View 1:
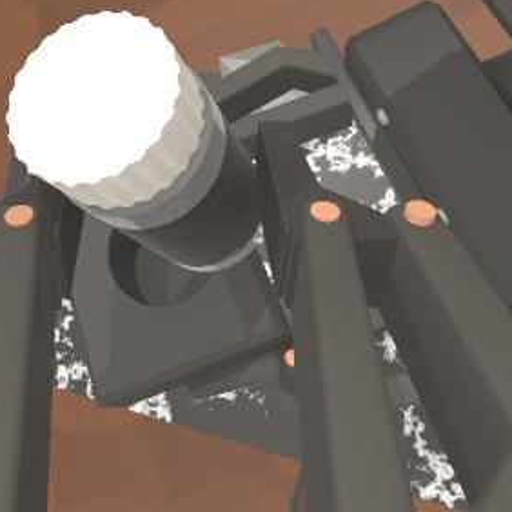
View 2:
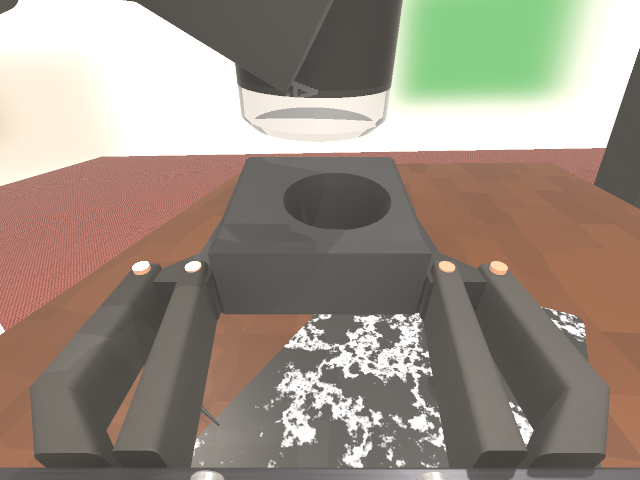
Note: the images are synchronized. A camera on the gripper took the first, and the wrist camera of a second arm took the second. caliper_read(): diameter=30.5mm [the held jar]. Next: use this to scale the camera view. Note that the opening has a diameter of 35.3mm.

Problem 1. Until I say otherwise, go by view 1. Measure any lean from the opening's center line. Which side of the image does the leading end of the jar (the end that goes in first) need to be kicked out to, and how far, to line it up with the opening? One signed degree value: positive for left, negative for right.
4°
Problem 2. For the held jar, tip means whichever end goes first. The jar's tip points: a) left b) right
b
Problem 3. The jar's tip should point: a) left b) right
a
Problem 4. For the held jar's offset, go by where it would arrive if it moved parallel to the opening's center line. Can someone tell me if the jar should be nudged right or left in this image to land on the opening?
It should be nudged left.
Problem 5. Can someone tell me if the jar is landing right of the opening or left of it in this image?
It's landing right of it.
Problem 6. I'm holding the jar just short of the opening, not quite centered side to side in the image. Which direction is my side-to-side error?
Rightward.
